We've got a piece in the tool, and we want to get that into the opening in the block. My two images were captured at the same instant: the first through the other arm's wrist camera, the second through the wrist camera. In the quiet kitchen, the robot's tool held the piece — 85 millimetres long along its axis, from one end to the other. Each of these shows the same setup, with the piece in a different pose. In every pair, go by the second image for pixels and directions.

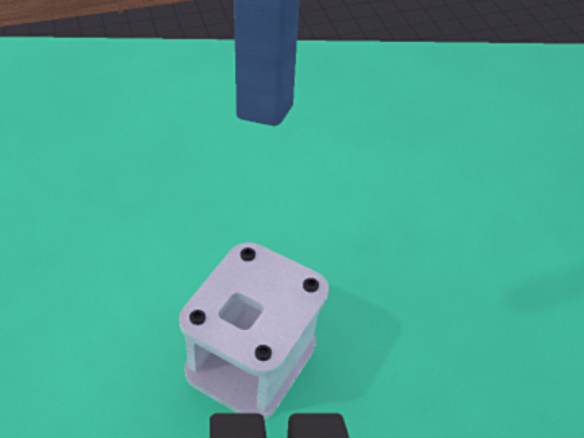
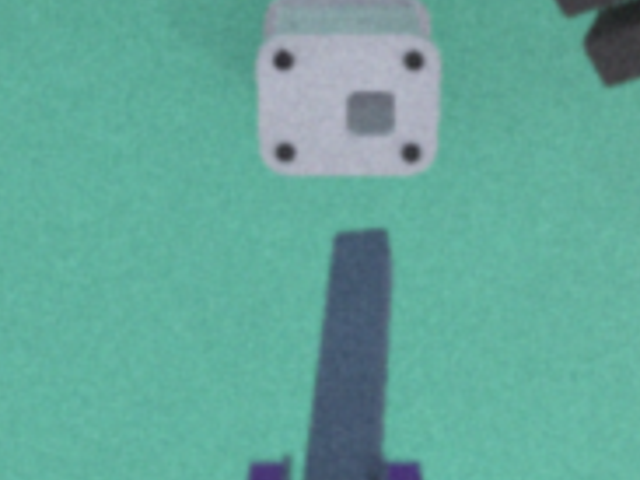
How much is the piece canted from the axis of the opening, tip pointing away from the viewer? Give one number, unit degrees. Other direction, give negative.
-5
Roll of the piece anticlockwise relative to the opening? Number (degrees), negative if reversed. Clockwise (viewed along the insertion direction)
9

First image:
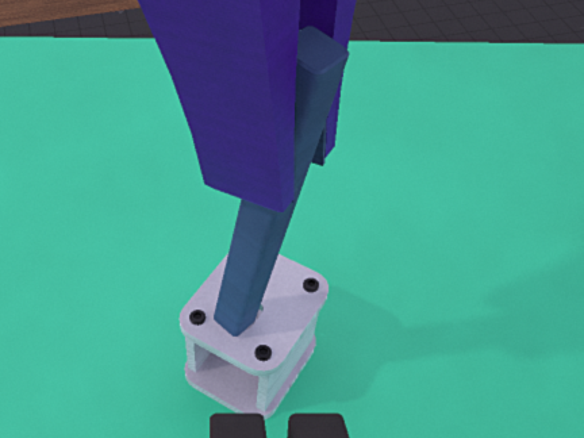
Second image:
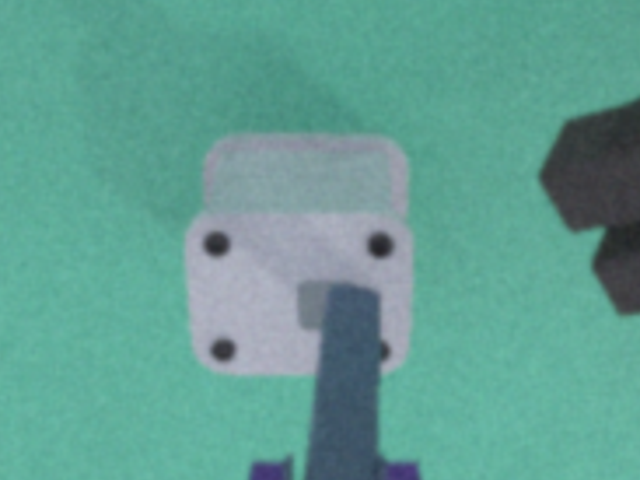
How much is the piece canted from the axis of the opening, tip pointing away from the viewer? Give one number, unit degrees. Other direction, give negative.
8
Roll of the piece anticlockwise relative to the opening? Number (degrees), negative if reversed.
-10

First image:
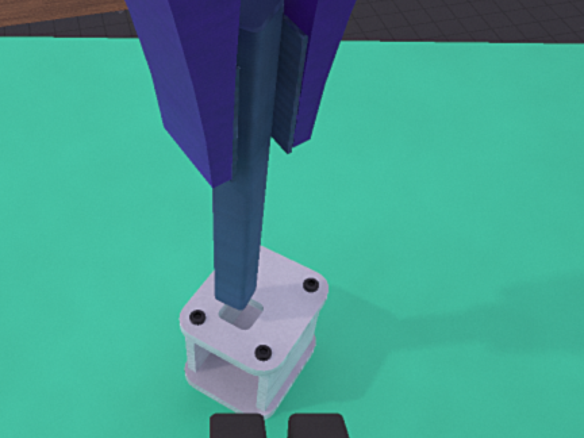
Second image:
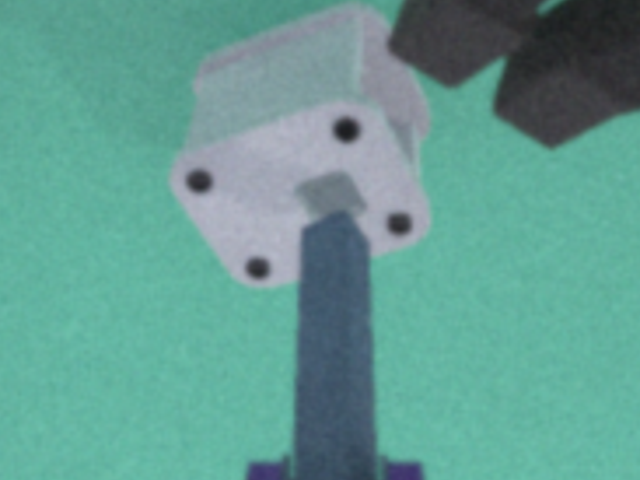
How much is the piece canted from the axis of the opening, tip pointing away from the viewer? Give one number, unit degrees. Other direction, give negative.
5
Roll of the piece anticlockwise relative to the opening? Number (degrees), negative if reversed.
5

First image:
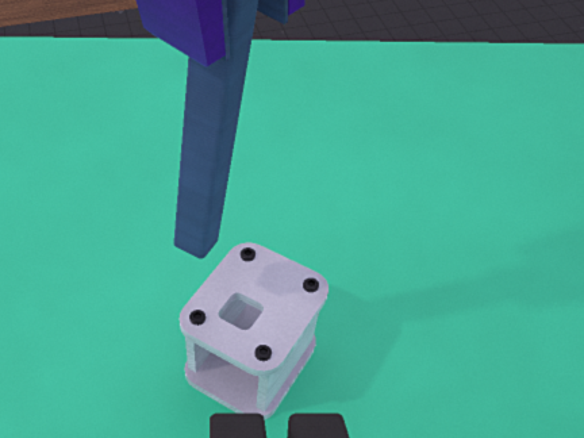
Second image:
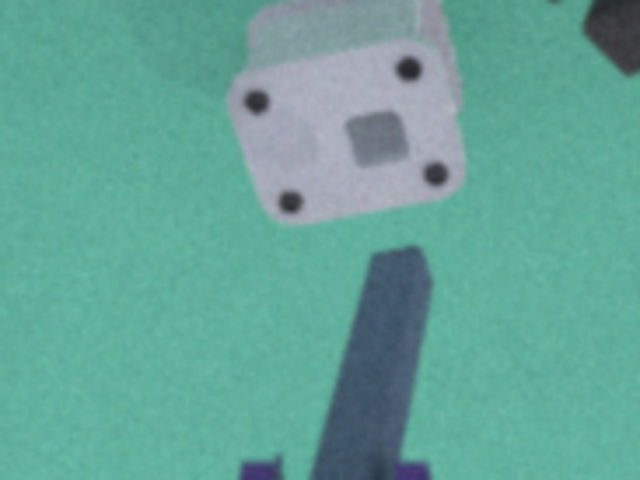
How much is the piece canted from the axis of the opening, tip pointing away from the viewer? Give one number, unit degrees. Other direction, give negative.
4
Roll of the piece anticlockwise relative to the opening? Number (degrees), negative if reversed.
4

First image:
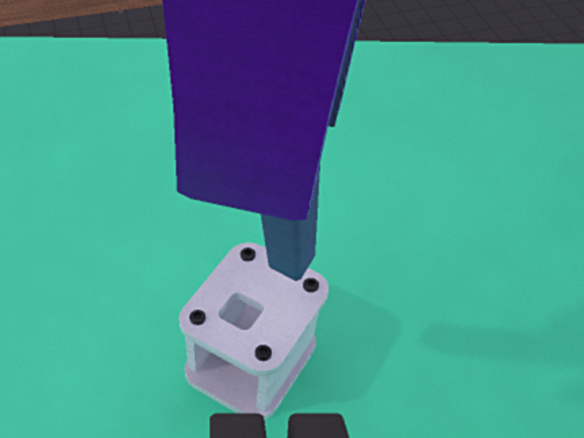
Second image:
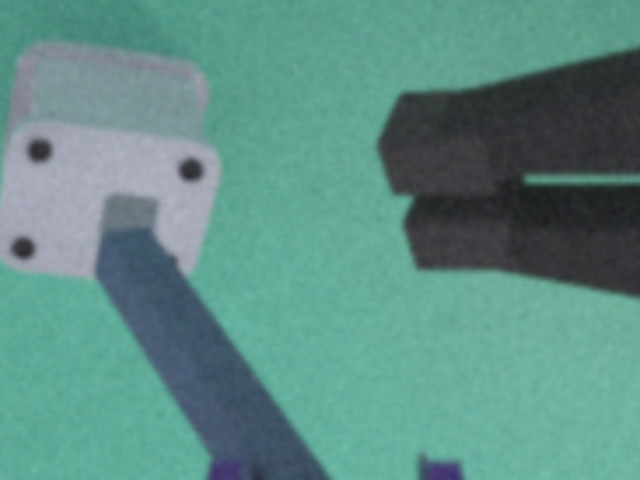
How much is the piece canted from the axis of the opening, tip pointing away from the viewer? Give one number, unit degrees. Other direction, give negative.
-1
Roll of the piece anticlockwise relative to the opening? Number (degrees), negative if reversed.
0

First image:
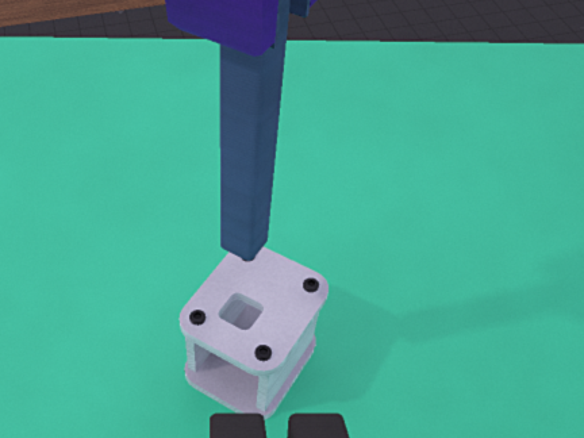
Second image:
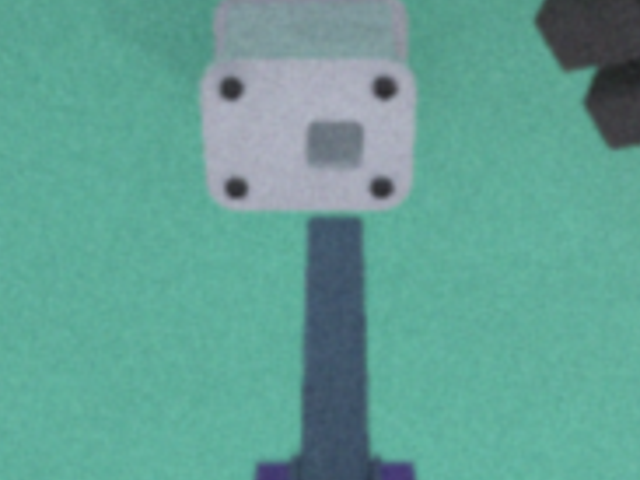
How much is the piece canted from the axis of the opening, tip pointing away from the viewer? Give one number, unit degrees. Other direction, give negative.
0
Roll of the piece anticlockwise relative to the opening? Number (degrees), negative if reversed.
0
